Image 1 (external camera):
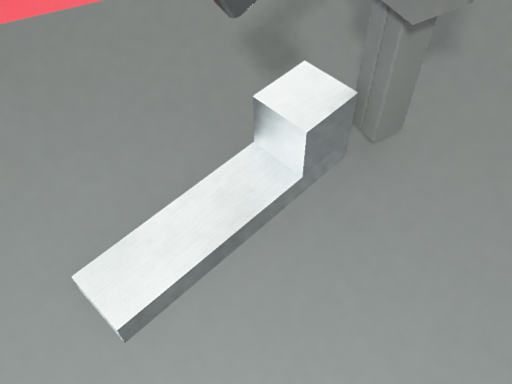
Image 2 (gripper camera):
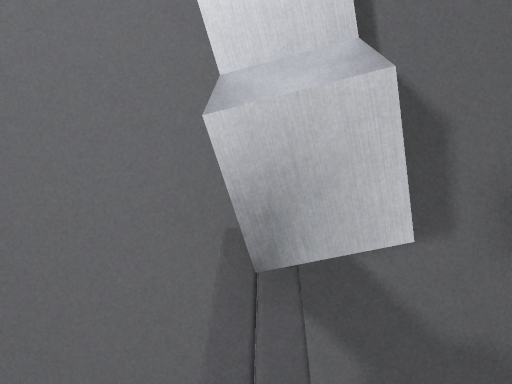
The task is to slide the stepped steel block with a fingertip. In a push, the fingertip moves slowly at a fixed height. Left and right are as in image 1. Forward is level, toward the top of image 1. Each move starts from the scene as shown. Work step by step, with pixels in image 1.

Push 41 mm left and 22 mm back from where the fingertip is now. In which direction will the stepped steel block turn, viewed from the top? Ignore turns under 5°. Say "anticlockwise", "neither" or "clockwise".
Center of mass: (252, 177)
Path: (375, 123) to (311, 151)
Looking along the push, its line passes 1 mm left of the center of mass.
That leaves almost no lever to turn it.
Answer: neither

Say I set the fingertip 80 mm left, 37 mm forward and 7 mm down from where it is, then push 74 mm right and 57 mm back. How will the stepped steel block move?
Center of mass: (252, 177)
Path: (246, 92) to (368, 156)
Looking along the push, its line passes 58 mm left of the center of mass.
Pushing on the left turns it clockwise.
Answer: It slides, and turns clockwise by about 40° (seen from above).
